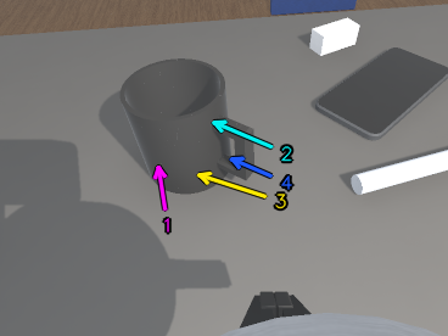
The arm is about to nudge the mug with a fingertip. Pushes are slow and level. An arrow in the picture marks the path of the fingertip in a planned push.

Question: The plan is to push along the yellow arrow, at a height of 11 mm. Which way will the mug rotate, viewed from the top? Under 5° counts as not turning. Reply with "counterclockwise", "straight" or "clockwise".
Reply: clockwise

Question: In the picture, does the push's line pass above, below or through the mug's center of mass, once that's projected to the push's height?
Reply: Below it

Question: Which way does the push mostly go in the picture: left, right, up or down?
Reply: left
